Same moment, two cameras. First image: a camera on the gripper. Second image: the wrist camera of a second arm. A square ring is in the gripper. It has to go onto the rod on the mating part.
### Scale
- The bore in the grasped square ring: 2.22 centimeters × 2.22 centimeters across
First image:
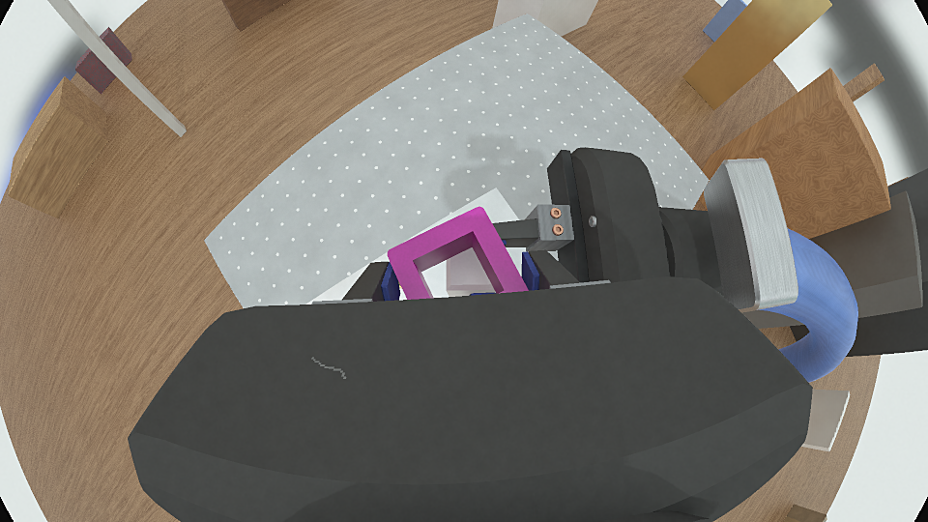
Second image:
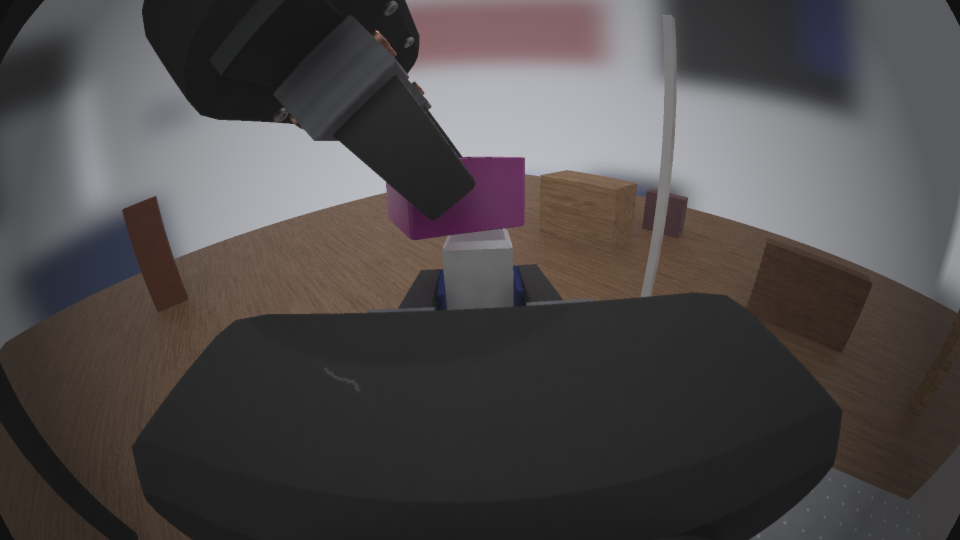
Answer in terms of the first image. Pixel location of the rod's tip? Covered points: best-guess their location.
[471, 263]
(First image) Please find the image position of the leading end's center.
[459, 284]
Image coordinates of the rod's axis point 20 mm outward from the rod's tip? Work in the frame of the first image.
[473, 253]
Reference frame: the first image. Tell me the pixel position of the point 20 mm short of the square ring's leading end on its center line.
[457, 275]
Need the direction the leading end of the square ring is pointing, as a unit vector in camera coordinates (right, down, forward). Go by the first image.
[0.01, 0.21, 0.98]
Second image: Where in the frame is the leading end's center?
[450, 221]
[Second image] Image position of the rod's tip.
[477, 233]
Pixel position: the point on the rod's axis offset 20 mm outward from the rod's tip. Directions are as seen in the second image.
[474, 171]
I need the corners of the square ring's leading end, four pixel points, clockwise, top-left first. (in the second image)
[387, 219], [477, 208], [526, 225], [411, 241]
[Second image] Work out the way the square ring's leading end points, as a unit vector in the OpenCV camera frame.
[0.02, 0.94, 0.34]
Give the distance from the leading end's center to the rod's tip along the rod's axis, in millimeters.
3 mm
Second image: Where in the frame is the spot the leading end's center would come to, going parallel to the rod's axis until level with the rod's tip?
[451, 231]
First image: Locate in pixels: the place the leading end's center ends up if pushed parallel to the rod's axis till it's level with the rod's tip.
[459, 285]
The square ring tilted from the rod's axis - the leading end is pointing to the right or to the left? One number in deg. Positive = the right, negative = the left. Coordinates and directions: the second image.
-1
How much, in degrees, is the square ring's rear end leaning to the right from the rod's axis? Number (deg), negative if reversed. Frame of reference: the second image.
+1
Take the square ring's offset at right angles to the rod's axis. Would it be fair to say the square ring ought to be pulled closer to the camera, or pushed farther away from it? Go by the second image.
pulled
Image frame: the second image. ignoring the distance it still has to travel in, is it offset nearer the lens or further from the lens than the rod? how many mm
further from the lens, 6 mm
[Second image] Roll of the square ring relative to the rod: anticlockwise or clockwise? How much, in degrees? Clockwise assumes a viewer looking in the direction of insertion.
anticlockwise, 26°
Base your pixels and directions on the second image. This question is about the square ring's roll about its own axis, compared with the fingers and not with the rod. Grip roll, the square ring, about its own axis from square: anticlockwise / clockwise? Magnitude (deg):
anticlockwise, 23°
